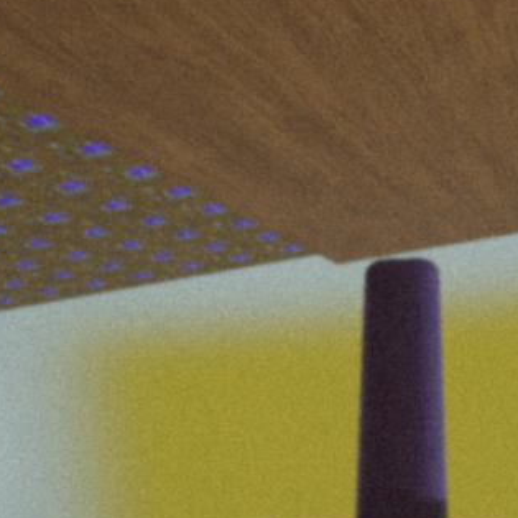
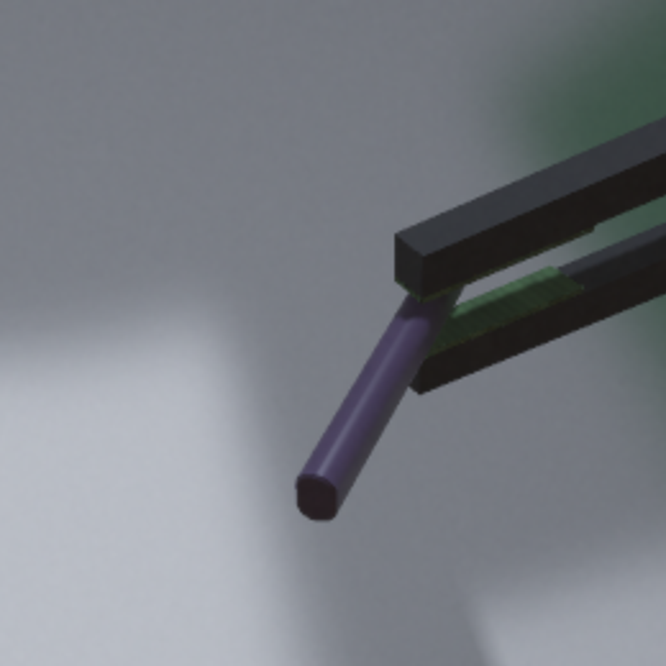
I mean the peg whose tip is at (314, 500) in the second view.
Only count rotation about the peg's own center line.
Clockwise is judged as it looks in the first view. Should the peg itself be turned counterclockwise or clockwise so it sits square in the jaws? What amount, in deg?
3° clockwise
